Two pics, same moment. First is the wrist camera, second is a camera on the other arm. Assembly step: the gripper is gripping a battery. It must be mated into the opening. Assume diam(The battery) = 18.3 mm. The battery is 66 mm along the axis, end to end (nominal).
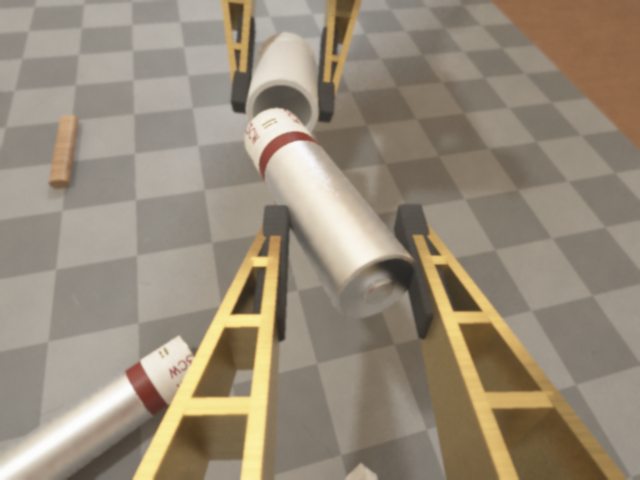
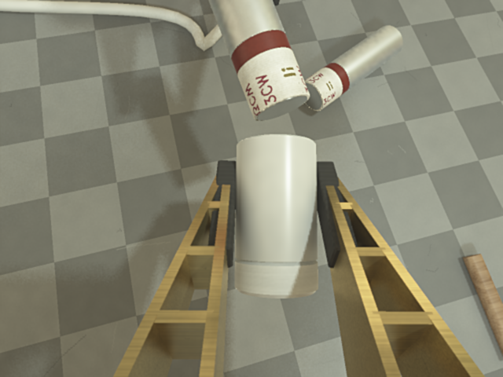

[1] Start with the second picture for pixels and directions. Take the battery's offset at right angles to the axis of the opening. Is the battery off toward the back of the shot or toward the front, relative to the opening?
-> Toward the back
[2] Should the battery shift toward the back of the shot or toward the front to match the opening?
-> Toward the front
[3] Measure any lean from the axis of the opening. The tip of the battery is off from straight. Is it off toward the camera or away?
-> away
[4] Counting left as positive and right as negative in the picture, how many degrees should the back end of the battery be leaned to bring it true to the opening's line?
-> -21°
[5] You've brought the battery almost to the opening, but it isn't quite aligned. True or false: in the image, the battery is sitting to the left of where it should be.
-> False
